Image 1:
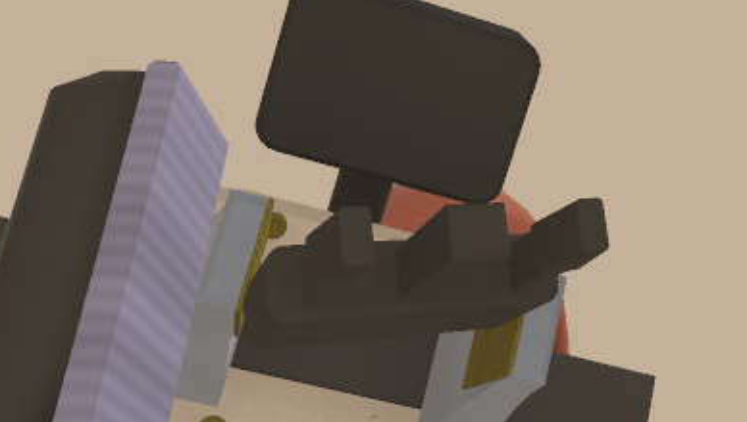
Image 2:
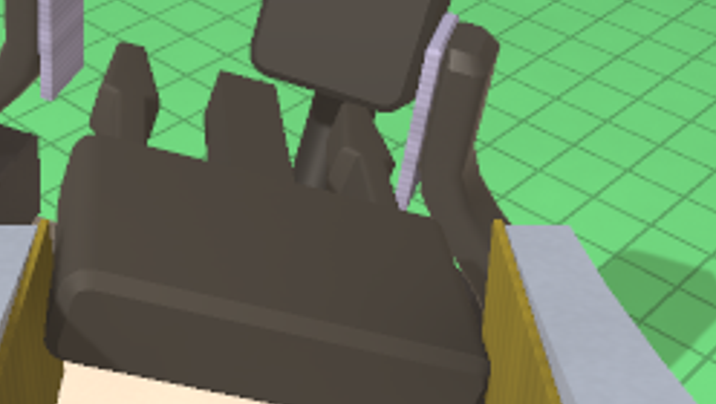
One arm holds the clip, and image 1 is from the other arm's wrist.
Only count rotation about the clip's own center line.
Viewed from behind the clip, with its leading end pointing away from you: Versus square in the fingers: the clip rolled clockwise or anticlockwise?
Clockwise

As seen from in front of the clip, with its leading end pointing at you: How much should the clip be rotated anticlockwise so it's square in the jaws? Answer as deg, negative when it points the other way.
-19

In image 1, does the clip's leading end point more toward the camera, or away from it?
Toward

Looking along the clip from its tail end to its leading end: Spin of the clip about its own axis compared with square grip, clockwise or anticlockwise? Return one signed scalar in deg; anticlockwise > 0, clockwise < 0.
-19
